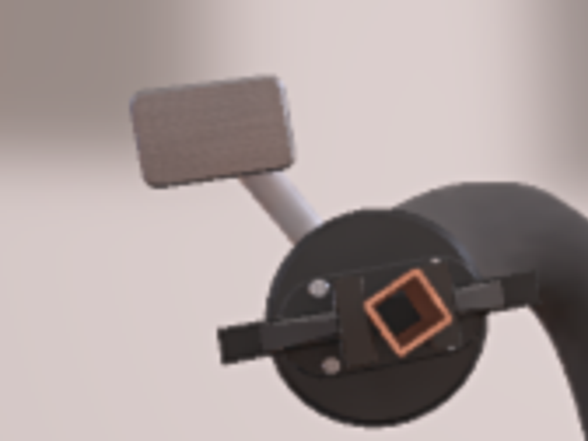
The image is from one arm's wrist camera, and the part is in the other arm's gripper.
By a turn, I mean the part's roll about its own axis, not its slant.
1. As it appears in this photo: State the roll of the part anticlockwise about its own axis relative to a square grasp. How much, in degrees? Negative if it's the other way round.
24
